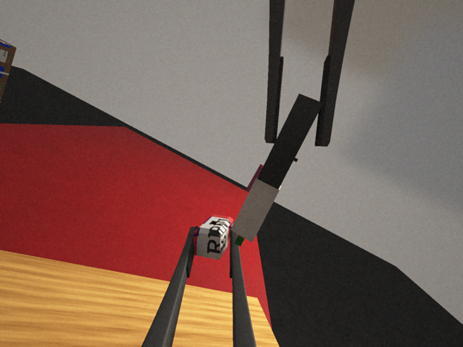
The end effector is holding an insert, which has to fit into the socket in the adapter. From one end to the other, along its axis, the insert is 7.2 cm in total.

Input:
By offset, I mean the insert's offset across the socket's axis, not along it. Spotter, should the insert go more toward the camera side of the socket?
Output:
No
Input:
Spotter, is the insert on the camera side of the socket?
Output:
Yes
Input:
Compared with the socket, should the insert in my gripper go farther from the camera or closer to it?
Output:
It should go farther from the camera.
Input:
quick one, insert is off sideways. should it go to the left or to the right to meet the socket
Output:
to the left
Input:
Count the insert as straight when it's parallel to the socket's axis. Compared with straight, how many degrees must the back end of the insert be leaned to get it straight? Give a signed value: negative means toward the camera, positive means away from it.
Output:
+6°
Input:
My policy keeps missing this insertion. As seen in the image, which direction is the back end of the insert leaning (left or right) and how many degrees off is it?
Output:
Right, 20 degrees
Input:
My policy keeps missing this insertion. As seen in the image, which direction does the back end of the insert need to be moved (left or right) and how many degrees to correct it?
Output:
Left, 20 degrees
